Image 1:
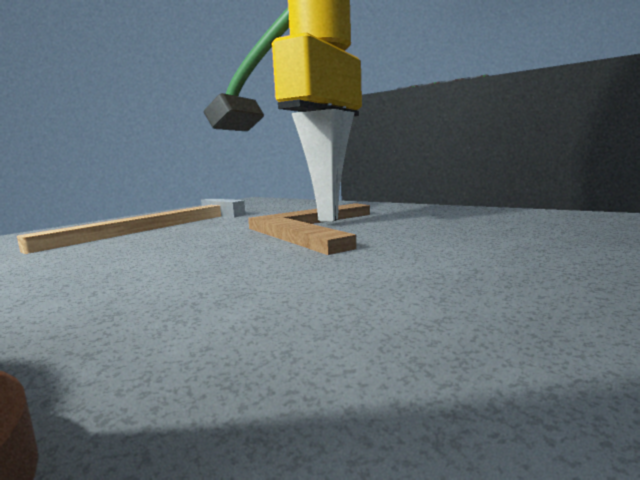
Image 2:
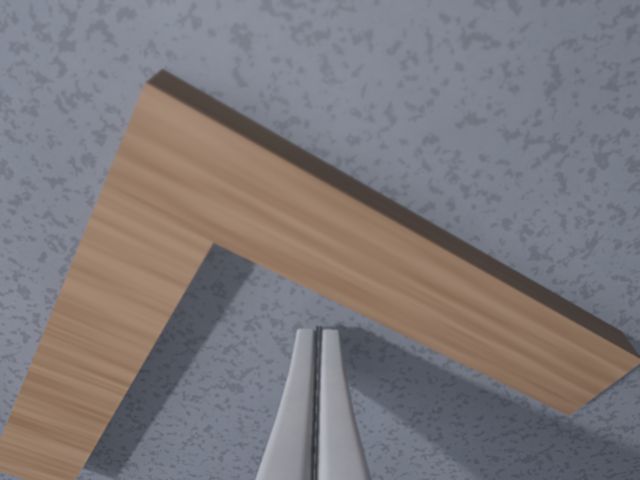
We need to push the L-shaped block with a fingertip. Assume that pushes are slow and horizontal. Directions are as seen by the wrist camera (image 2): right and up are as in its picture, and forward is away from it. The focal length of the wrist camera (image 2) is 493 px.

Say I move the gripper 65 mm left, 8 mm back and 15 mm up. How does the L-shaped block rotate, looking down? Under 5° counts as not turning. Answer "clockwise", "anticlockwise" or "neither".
neither

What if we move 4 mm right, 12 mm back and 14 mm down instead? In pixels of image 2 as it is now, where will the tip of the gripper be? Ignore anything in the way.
(334, 410)

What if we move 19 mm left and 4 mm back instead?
(252, 350)
